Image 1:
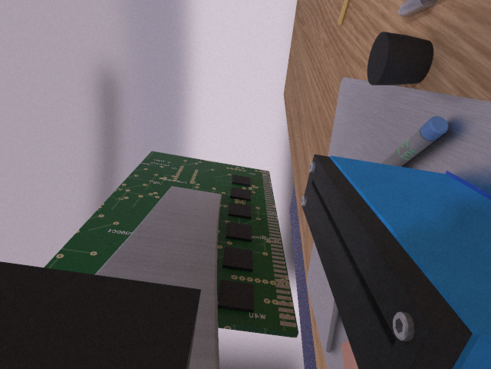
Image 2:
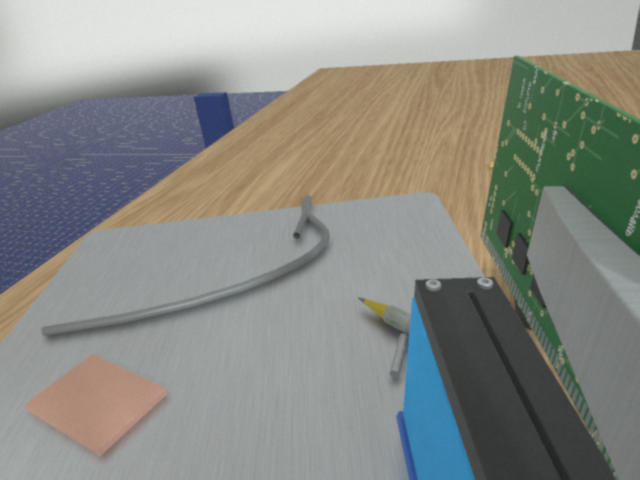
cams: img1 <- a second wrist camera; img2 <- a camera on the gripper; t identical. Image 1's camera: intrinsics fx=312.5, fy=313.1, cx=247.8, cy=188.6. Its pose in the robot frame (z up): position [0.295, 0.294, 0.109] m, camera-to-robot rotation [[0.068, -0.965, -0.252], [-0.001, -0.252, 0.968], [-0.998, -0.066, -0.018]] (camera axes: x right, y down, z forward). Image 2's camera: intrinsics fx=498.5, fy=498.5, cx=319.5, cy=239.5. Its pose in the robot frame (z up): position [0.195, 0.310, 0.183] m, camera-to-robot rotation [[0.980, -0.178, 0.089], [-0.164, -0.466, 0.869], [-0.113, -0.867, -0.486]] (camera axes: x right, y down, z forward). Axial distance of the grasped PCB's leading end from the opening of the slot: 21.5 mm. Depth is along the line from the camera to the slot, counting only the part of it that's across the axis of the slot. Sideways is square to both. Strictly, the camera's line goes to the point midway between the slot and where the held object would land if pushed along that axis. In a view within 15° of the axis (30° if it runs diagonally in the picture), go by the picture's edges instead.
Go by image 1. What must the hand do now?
It's lined up and straight, so guide it straight in.

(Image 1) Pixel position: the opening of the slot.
(336, 230)

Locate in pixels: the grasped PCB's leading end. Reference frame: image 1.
(277, 221)

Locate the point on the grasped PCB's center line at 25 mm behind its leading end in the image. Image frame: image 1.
(208, 210)

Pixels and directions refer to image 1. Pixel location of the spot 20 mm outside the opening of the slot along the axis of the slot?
(282, 222)

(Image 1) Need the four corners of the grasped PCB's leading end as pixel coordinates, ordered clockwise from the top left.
(269, 172), (297, 323), (295, 328), (269, 175)

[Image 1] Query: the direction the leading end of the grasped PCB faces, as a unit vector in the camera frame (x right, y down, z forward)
[0.98, 0.16, 0.08]

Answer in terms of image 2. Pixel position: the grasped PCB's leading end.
(536, 332)

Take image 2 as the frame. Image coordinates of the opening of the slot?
(522, 394)

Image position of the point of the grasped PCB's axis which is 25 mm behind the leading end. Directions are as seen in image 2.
(560, 248)

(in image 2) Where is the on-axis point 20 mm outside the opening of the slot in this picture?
(536, 337)

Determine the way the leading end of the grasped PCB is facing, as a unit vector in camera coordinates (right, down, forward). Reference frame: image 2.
[0.00, 0.86, 0.50]

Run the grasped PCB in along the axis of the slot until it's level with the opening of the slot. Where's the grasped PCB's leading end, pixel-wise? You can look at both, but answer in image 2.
(521, 393)

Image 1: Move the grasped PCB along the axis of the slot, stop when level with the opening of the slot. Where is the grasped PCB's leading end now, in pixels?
(336, 230)

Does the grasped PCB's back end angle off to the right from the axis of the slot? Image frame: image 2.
yes

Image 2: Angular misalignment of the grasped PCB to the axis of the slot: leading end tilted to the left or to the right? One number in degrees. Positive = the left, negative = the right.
1.7
